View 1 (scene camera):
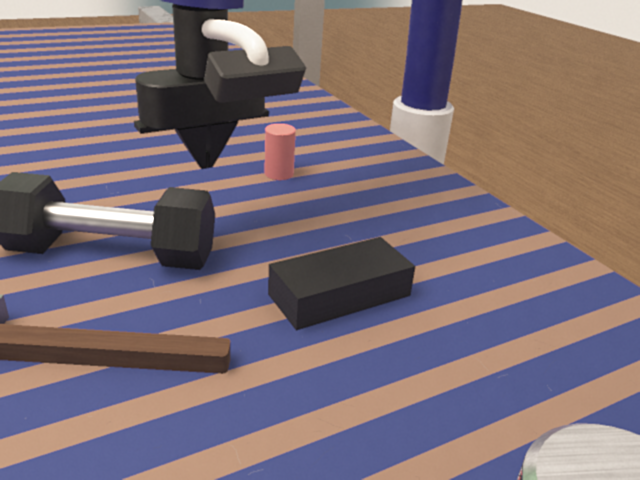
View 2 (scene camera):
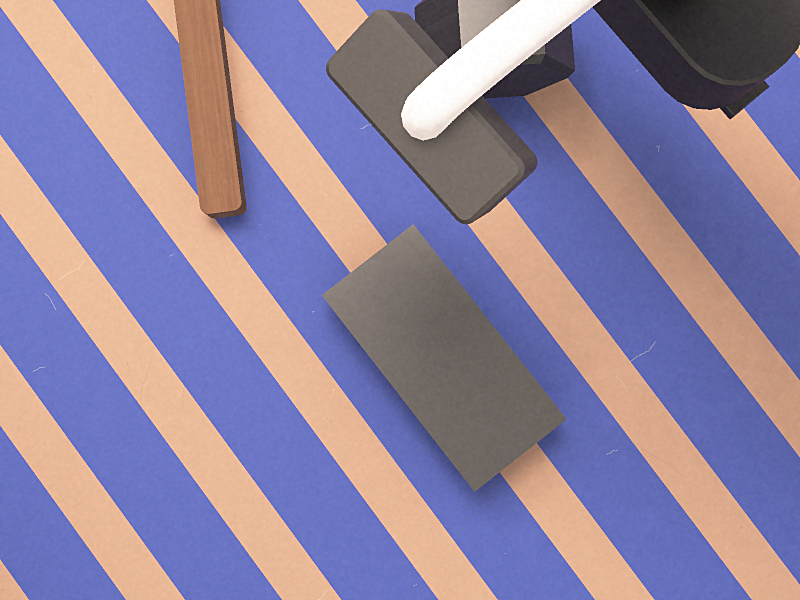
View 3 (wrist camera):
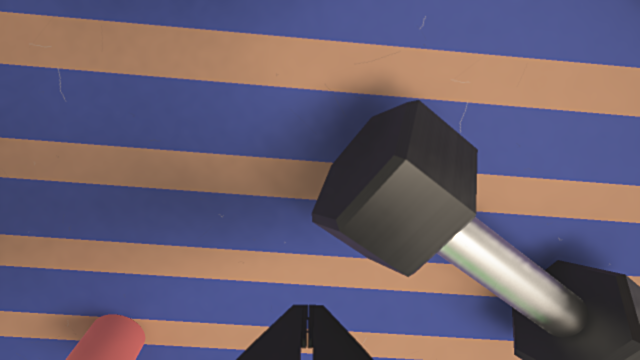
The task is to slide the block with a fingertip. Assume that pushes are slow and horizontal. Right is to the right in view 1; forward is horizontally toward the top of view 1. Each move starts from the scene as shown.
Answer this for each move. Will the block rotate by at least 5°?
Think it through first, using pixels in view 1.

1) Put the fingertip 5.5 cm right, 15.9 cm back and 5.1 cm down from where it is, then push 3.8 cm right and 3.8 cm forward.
Center of mass: [341, 280]
Path: [249, 328] to [303, 299]
The line of the push goes through the center of mass.
That leaves almost no lever to turn it.
Answer: No.

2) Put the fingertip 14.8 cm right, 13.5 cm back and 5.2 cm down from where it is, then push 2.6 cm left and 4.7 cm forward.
Center of mass: [341, 280]
Path: [375, 315] to [339, 278]
The line of the push goes through the center of mass.
That leaves almost no lever to turn it.
Answer: No.
